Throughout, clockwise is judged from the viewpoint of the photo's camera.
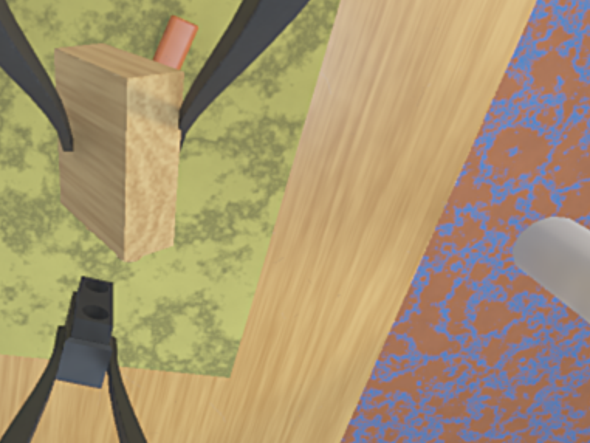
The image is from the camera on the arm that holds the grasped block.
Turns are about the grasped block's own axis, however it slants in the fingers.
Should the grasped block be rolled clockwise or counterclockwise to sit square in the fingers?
clockwise

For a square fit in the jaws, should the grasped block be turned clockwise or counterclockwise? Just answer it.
clockwise
